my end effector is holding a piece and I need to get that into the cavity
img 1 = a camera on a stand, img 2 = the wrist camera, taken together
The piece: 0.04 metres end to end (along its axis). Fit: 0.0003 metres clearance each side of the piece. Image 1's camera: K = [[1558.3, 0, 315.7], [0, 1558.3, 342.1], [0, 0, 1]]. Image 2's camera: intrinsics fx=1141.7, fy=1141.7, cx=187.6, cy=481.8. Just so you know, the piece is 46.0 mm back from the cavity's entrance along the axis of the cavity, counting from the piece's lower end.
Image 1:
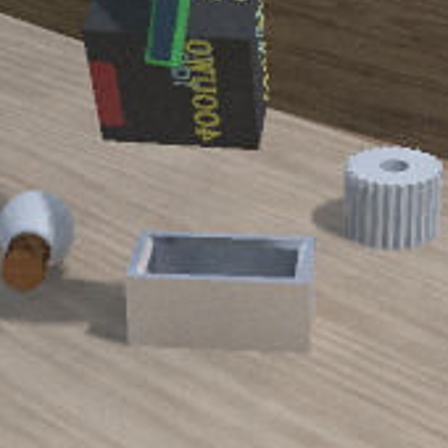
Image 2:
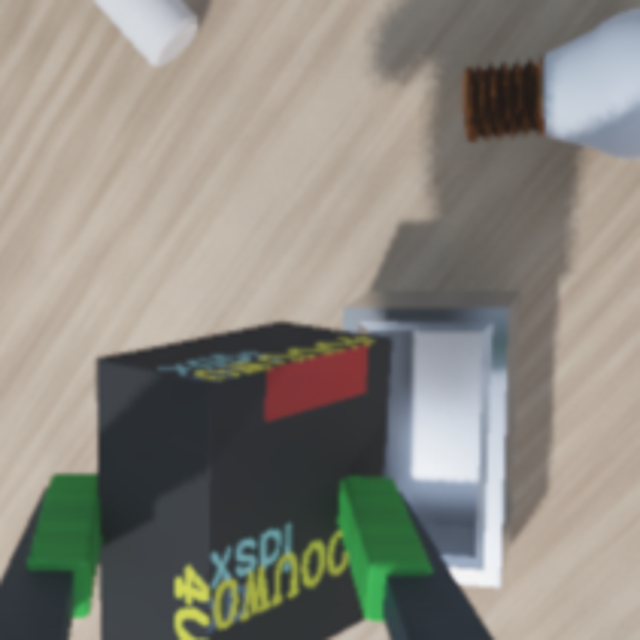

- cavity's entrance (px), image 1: [222, 256]
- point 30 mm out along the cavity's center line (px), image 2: [392, 493]
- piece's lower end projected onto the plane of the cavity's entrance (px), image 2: [386, 403]
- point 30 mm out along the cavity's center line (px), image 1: [220, 164]
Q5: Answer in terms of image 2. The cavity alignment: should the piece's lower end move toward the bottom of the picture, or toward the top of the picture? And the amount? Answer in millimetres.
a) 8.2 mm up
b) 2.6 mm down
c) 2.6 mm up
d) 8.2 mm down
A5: d
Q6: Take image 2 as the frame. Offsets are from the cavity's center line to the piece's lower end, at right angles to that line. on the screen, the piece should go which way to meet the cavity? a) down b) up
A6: a
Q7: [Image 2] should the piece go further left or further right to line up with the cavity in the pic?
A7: further right
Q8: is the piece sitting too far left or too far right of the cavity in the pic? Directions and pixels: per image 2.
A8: too far left
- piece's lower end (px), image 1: [186, 120]
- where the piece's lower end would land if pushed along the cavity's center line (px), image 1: [191, 266]
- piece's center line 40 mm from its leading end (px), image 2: [151, 532]
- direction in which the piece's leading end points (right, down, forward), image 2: [0.67, -0.22, 0.70]
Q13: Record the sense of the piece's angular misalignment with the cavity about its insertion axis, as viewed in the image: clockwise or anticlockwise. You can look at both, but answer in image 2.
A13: clockwise
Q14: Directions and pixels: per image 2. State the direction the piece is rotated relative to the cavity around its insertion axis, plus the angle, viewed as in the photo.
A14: clockwise, 3.6°
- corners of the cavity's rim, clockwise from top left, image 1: [153, 238], [299, 243], [294, 275], [143, 269]
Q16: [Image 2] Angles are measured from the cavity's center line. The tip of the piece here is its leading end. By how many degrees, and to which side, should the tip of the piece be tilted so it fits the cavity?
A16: 22.0° to the left
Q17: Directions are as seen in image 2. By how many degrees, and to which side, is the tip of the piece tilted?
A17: 22.0° to the right
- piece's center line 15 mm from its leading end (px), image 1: [181, 80]
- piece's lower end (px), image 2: [329, 467]
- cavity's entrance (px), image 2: [421, 448]
